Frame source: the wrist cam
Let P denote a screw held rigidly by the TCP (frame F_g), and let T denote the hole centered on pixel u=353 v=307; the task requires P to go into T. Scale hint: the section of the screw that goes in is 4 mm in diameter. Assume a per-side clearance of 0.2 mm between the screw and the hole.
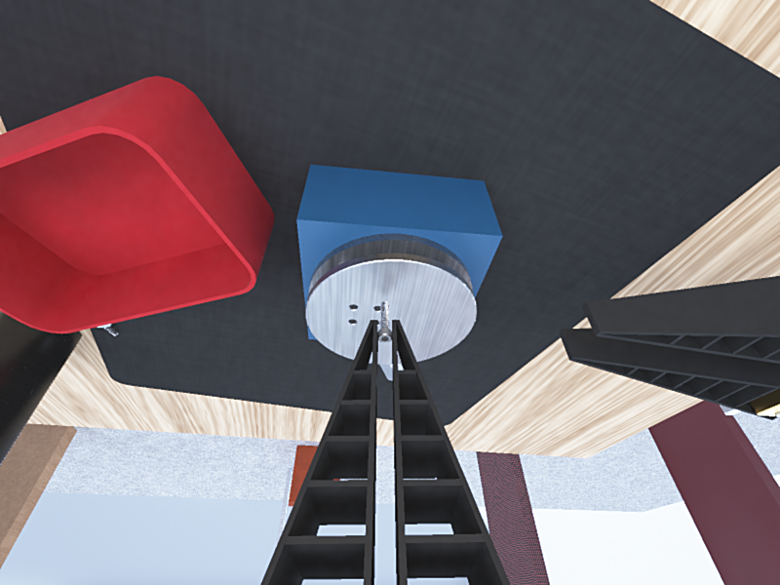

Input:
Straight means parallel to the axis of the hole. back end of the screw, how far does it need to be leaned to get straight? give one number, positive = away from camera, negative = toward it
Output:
+10°
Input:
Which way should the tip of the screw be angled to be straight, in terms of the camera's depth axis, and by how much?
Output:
Toward the camera, 10°
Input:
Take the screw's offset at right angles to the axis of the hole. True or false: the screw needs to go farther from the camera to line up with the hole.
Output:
True
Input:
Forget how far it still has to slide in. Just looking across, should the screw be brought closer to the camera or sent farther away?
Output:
farther away
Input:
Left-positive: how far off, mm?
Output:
-16 mm
